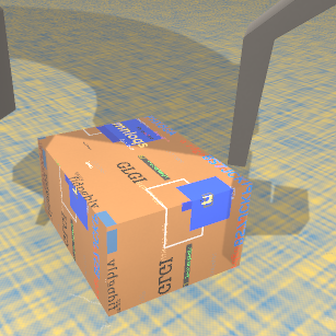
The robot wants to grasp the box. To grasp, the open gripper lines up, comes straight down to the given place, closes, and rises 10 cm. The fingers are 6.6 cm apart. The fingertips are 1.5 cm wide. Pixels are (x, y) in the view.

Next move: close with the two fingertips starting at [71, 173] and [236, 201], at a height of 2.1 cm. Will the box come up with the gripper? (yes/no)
no
